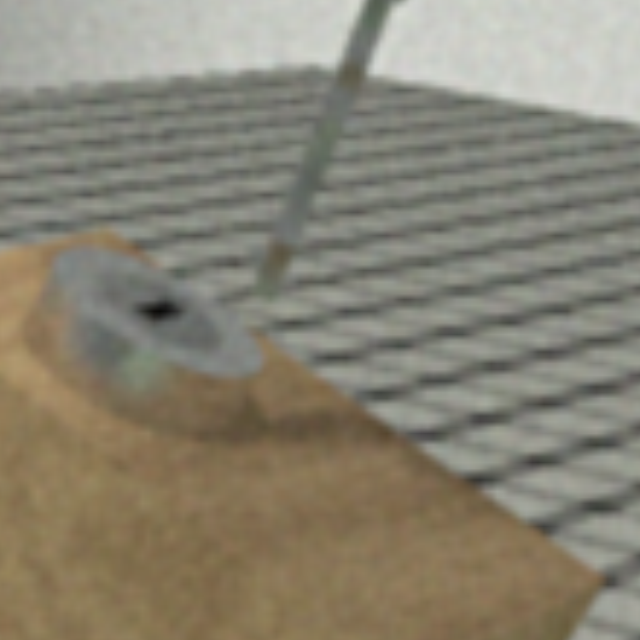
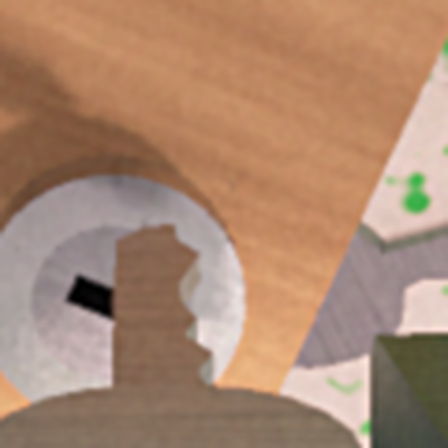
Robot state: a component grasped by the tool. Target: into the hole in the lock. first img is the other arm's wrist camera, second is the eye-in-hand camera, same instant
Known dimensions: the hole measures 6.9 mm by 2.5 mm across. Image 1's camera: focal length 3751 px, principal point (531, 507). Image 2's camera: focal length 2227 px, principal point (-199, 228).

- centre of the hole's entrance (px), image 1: (159, 311)
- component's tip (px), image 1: (262, 295)
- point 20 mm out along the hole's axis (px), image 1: (260, 121)
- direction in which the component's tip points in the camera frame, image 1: [-0.38, 0.87, 0.32]
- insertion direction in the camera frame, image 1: [-0.48, 0.81, 0.34]
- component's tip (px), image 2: (161, 238)
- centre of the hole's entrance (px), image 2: (111, 303)
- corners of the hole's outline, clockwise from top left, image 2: (77, 273), (158, 306), (146, 334), (64, 301)
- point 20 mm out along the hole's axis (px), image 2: (120, 384)
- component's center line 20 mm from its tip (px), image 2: (163, 347)
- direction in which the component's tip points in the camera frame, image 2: [0.14, -0.35, 0.92]
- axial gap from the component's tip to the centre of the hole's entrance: 7.0 mm
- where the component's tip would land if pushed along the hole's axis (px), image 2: (156, 215)
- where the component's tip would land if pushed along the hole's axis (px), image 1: (226, 360)
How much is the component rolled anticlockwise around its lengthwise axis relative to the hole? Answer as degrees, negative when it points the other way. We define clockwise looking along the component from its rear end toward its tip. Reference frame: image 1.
25
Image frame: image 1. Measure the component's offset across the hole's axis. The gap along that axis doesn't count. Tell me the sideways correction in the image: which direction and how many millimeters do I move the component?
Left, 7.3 mm
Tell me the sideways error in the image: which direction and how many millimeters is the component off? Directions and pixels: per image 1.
Right, 7.3 mm
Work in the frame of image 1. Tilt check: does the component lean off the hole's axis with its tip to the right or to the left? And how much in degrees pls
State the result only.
6 degrees right
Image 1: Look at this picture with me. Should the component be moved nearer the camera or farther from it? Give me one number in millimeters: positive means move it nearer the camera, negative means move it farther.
-3.0 mm
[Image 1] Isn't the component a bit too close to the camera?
Yes
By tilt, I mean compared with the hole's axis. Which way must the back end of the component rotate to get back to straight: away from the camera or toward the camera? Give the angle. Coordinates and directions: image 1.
Toward the camera, 2°
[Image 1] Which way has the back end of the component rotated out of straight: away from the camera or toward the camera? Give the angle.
Away from the camera, 2°
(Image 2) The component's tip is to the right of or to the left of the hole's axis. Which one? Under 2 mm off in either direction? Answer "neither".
right
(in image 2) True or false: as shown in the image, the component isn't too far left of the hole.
True
